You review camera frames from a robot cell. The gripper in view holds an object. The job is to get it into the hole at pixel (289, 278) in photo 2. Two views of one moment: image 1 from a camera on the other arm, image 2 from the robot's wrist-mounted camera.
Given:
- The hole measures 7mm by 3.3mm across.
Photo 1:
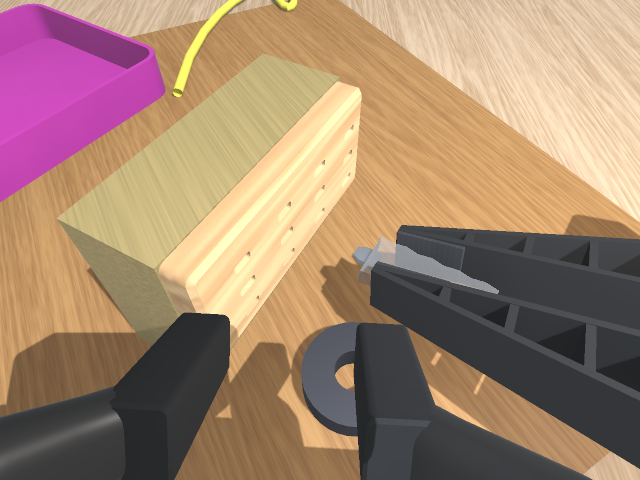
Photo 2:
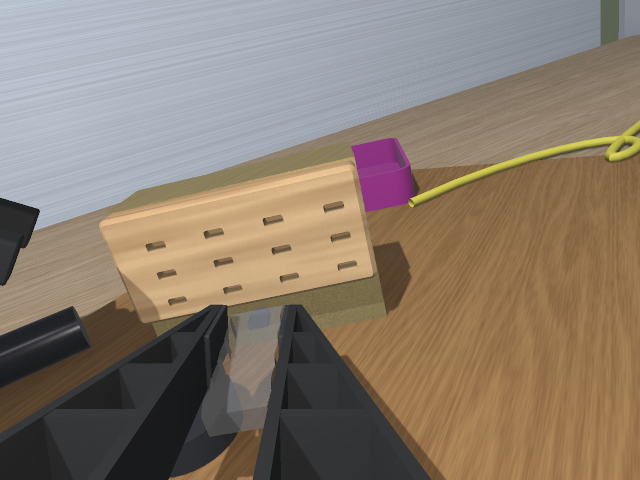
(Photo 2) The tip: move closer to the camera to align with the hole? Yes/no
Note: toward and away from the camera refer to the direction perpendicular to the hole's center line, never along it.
Yes

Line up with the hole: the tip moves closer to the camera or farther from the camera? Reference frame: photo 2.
Closer

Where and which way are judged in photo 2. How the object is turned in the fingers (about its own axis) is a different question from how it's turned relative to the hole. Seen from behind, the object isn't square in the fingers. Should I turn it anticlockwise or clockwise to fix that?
clockwise

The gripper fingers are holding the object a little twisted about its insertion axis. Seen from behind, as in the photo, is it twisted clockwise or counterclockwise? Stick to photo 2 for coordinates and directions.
Counterclockwise

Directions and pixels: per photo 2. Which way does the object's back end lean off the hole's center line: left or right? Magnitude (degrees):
1 degree right

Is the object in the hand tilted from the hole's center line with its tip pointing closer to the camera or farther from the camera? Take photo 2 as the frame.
Closer
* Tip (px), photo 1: [355, 251]
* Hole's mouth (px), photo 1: [319, 215]
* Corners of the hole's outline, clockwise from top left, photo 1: [324, 206], [324, 212], [315, 224], [314, 218]
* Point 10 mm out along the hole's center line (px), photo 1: [344, 225]
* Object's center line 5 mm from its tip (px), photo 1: [368, 257]
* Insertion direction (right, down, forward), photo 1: [-0.88, -0.37, 0.29]
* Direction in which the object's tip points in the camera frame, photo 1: [-0.87, -0.41, 0.26]
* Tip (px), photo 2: [261, 309]
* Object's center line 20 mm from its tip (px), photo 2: [253, 348]
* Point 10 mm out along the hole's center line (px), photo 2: [287, 291]
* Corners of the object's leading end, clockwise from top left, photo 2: [255, 308], [266, 306], [267, 310], [256, 312]
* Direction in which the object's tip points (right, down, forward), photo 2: [0.00, -0.41, 0.91]
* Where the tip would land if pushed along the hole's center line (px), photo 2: [267, 283]
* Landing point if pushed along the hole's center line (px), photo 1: [308, 231]

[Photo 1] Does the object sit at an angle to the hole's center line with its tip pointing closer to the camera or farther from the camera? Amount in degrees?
2 degrees closer
